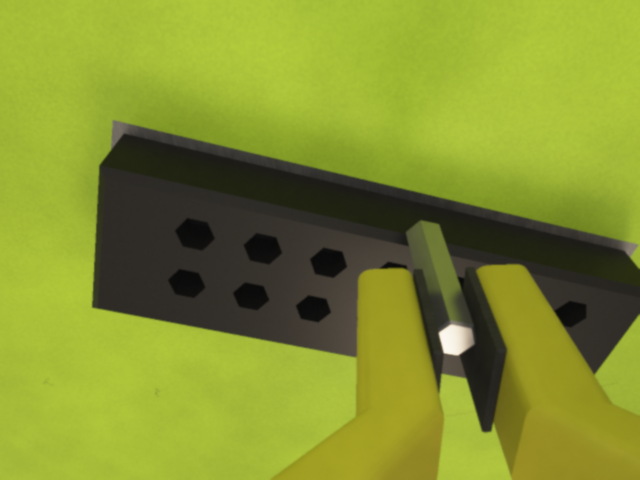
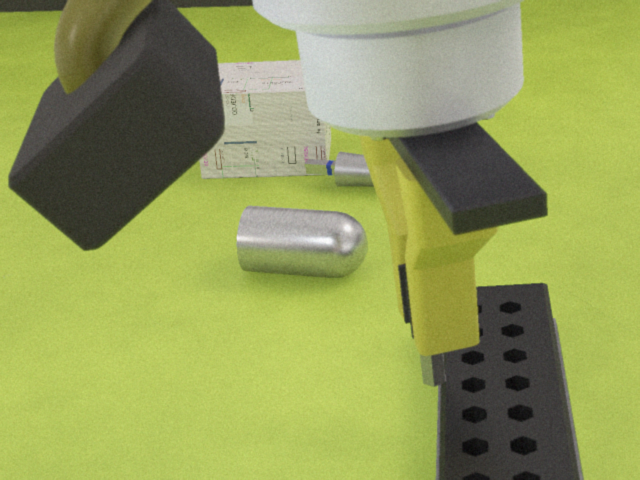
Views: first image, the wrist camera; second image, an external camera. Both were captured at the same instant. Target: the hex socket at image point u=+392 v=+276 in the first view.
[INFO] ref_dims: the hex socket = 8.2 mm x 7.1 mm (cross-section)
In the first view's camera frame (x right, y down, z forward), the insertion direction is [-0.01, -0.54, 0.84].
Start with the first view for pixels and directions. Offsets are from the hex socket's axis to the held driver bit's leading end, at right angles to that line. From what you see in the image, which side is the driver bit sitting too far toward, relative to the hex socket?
The right
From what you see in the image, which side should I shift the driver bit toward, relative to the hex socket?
The left
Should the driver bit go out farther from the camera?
Yes
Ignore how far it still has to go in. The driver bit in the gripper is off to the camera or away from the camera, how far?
To the camera, 8.8 mm.
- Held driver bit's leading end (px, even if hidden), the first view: (423, 234)
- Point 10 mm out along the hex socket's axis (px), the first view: (397, 306)
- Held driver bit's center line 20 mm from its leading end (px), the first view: (441, 296)
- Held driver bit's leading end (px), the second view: (434, 380)
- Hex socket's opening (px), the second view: (473, 384)
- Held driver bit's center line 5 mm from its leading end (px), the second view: (432, 367)
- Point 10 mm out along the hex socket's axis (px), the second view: (471, 357)
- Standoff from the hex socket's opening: 0.1 mm
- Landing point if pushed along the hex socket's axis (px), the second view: (434, 380)
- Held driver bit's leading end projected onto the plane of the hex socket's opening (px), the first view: (423, 234)
